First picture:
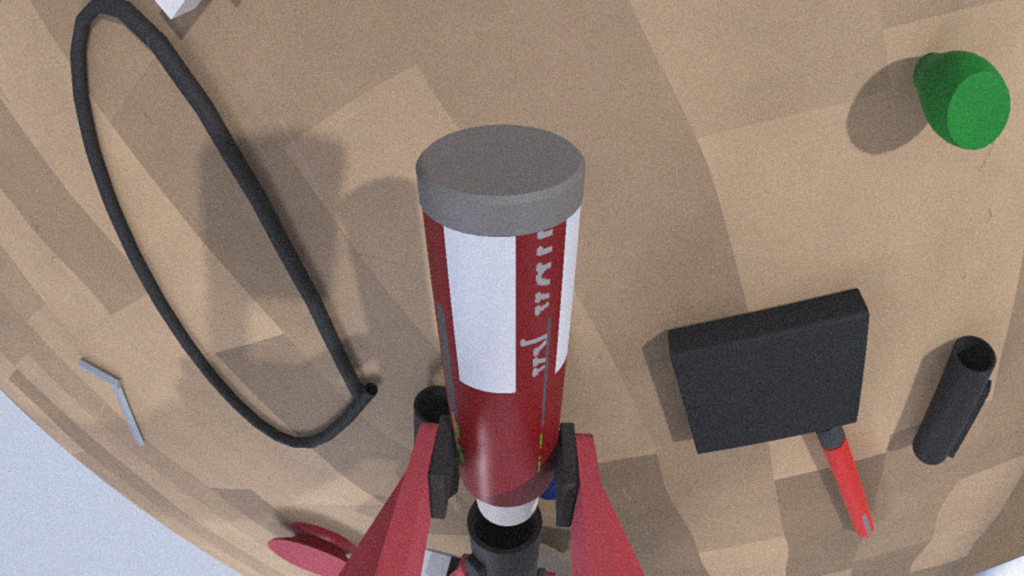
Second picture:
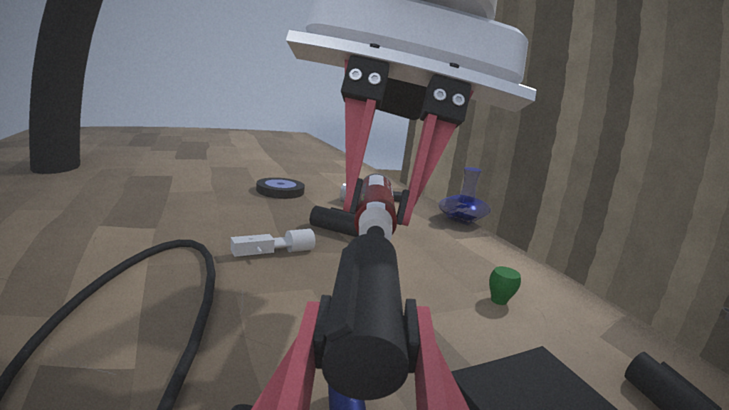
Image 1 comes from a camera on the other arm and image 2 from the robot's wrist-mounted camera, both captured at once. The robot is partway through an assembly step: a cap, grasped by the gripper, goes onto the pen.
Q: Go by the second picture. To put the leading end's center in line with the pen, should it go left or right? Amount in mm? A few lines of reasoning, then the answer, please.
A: Leading end at (370, 257), pen at (375, 242)
Gap along the axis ≈ 7.4 mm
Pushed straight on, it lands at (370, 249)
Its miss has a component of 4.4 px left
Scale that way ≈ 2.86 px/mm
Offset = 4.4 / 2.86 = 1.5 mm
Answer: Right, 1.5 mm

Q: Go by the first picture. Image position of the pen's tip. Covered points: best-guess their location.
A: (507, 517)

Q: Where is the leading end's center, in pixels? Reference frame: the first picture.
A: (504, 519)

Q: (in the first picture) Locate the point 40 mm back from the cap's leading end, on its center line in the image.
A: (506, 574)

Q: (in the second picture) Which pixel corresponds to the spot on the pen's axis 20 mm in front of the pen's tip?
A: (375, 266)

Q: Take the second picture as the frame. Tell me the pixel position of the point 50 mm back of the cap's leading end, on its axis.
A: (366, 348)

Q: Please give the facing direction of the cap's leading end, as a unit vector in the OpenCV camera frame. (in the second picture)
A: [0.03, -0.27, 0.96]

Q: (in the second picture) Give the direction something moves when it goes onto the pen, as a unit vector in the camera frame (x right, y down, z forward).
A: [0.03, -0.27, 0.96]

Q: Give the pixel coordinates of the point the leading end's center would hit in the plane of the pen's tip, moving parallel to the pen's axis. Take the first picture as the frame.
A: (504, 506)

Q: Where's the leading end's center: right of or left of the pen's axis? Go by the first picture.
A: Left

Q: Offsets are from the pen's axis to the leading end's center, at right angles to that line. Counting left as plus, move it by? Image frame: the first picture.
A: -0.8 mm
